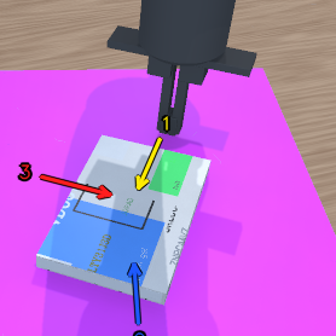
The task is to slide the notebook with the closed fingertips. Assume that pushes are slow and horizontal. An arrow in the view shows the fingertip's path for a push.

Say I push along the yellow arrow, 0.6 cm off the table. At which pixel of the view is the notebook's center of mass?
[129, 210]

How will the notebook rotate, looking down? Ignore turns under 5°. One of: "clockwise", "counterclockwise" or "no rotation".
no rotation
